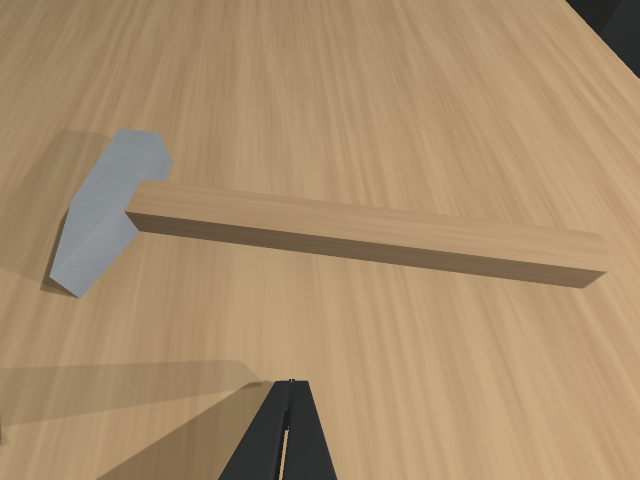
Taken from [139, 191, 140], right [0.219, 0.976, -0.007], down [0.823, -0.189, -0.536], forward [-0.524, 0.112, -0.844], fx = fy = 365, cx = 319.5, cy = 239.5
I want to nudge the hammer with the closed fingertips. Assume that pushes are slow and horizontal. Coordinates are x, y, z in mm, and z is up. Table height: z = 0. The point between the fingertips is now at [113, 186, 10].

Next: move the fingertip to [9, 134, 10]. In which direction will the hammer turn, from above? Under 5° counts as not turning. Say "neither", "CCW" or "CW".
CCW
